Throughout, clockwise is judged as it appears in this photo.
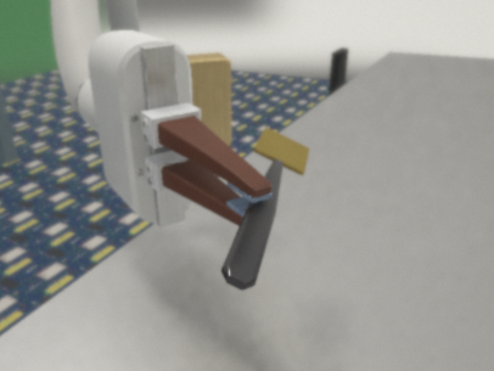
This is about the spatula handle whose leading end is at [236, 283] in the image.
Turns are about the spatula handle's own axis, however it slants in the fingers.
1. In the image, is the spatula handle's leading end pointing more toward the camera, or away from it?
Toward
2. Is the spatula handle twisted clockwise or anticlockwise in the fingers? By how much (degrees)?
Clockwise, 24°
